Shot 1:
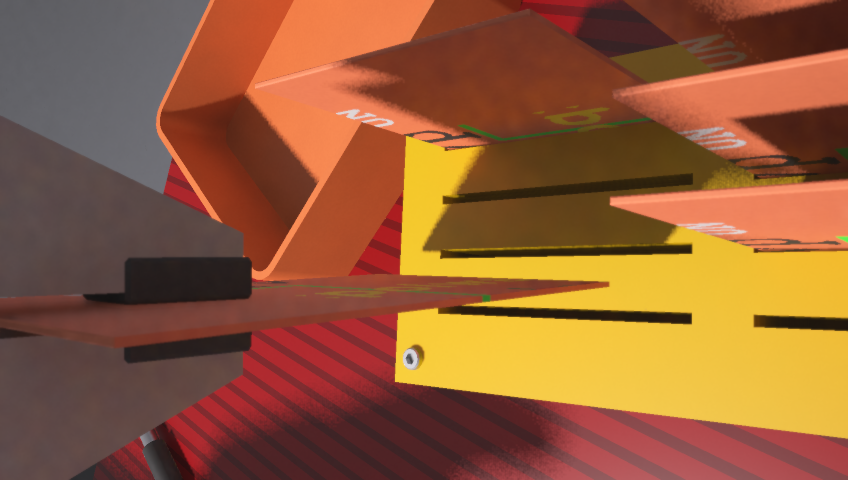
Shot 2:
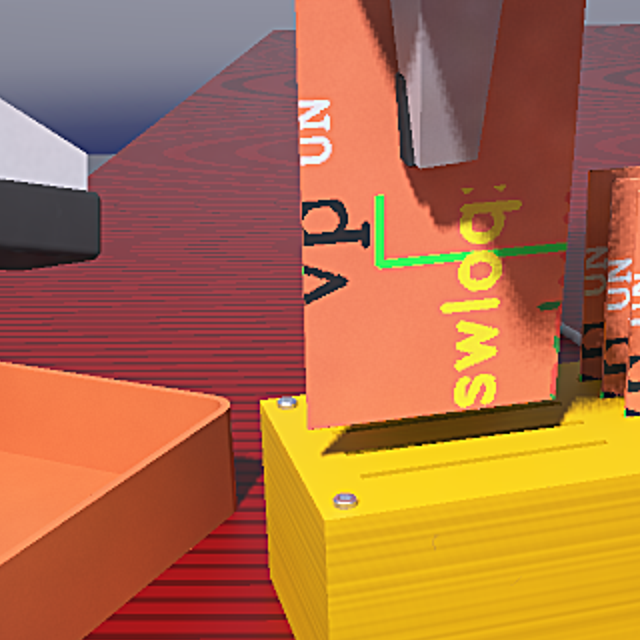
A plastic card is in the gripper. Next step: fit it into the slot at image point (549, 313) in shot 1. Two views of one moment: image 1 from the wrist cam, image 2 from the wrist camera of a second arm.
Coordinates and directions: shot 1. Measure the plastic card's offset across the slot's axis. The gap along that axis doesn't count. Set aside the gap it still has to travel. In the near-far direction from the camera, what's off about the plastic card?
It's too far from the camera.
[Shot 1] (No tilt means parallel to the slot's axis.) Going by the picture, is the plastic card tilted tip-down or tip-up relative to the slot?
tip-up
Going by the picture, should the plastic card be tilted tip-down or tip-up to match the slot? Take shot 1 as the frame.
tip-down
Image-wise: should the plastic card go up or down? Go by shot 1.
Down
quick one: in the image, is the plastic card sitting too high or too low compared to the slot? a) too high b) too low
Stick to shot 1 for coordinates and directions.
a
